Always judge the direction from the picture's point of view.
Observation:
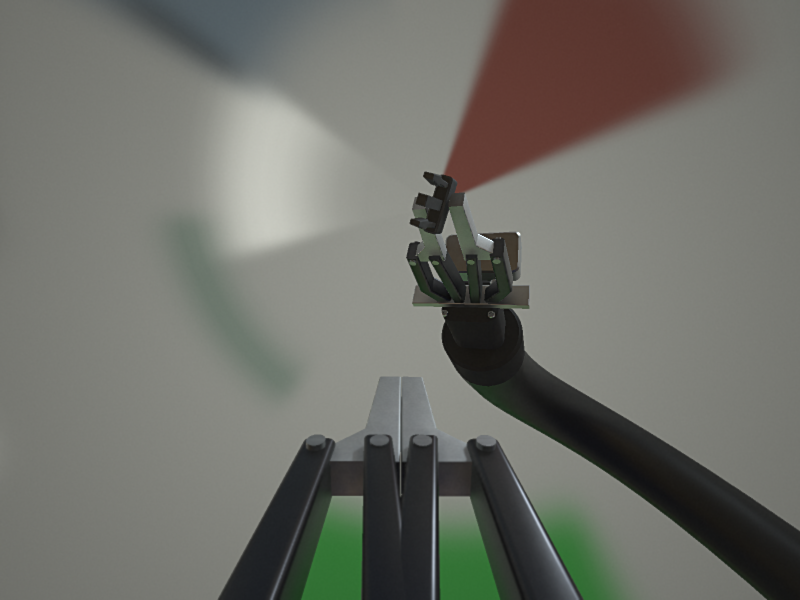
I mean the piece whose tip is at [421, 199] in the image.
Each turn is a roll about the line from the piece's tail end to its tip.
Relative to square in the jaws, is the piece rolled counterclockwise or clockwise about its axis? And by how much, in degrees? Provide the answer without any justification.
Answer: 20° clockwise
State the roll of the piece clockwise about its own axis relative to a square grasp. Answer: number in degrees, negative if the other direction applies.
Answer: 20
